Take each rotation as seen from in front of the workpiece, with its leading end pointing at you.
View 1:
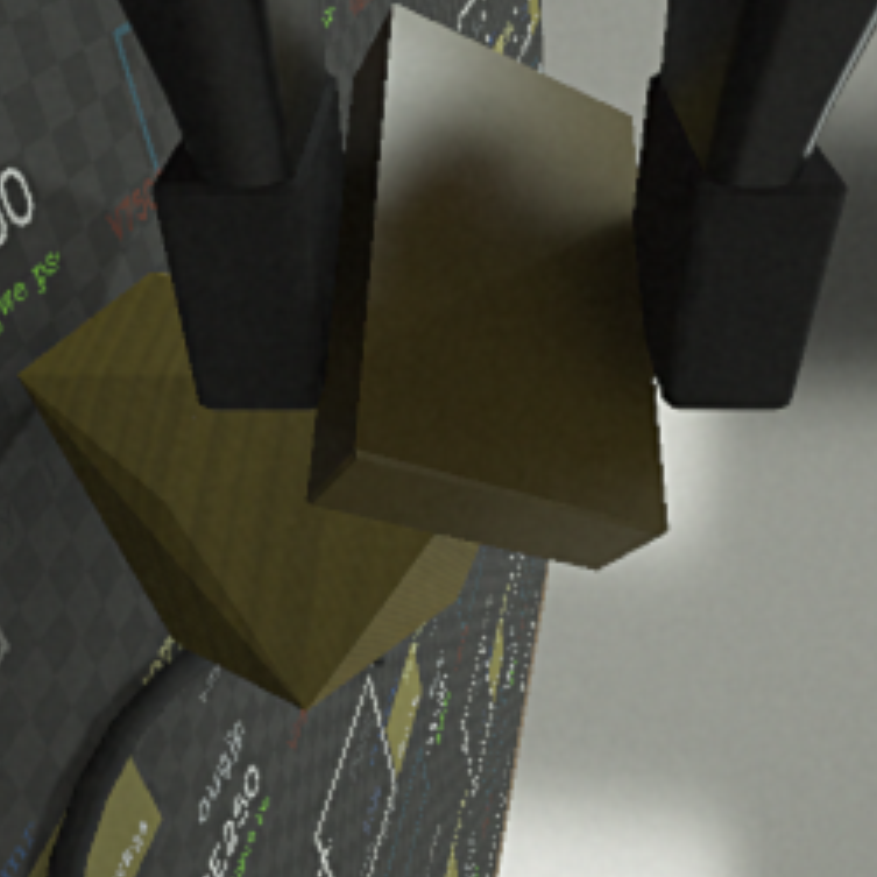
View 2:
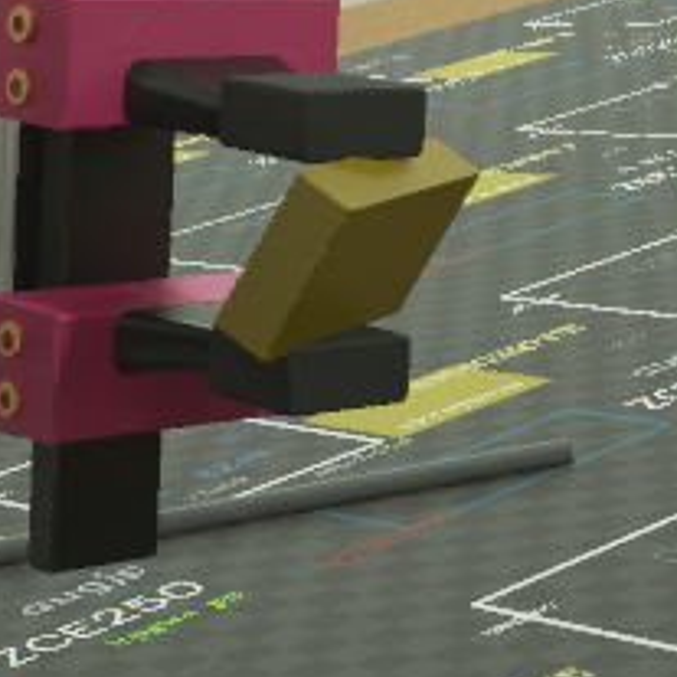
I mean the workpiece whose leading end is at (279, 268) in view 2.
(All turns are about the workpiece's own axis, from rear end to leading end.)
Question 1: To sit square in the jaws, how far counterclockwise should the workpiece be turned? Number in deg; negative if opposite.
28
